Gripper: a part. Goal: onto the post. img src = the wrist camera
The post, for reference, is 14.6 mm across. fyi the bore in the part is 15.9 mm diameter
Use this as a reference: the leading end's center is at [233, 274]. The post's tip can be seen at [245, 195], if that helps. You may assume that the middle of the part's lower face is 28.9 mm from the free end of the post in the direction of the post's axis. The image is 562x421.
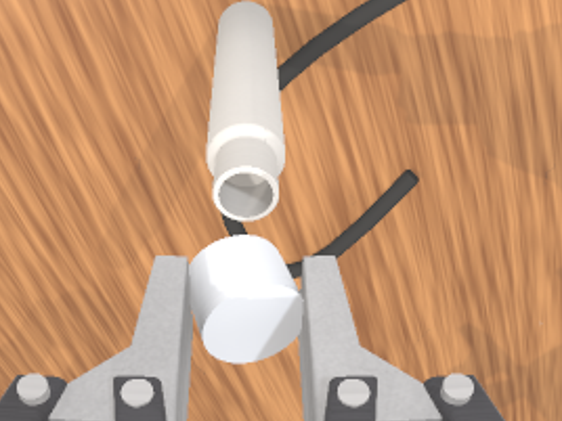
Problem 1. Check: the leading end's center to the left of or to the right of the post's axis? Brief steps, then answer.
Leading end at [233, 274], post at [245, 195]
Gap along the axis ≈ 28.9 mm
Pushed straight on, it lands at [235, 186]
Its miss has a component of 10.9 px to the left
Scale that way ≈ 4.6 px/mm
Offset = 10.9 / 4.6 = 2.4 mm
So: Left
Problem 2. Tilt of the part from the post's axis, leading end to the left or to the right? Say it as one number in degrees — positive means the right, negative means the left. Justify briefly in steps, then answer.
Leading end at [233, 274]
10 mm back along its center line: [249, 311]
If it were straight, that would be at [232, 312]
The difference has a component of 16.7 px to the right
At about 5.82 px/mm, that's 16.7 / 5.82 = 2.9 mm
Its back end leans asin(2.9 / 10) = 17° that way, so its leading end points to the left
So: -17
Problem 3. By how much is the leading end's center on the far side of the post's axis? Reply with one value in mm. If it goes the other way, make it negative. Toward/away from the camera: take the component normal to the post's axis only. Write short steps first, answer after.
Leading end at [233, 274], post at [245, 195]
Gap along the axis ≈ 28.9 mm
Pushed straight on, it lands at [235, 186]
Its miss has a component of 9.2 px nearer to the camera
Scale that way ≈ 3.79 px/mm
Offset = 9.2 / 3.79 = 2.4 mm
So: -2.4
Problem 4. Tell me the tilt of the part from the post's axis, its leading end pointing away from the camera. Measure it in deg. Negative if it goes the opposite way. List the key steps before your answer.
Leading end at [233, 274]
10 mm back along its center line: [249, 311]
If it were straight, that would be at [232, 312]
The difference has a component of 0.5 px further from the camera
At about 4.13 px/mm, that's 0.5 / 4.13 = 0.1 mm
Its back end leans asin(0.1 / 10) = 1° that way, so its leading end points nearer to the camera
So: -1
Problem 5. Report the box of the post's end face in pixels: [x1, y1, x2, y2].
[212, 167, 279, 222]
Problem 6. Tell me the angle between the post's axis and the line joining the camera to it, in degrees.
35 degrees
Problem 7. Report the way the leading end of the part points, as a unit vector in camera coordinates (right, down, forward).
[-0.29, -0.51, 0.81]
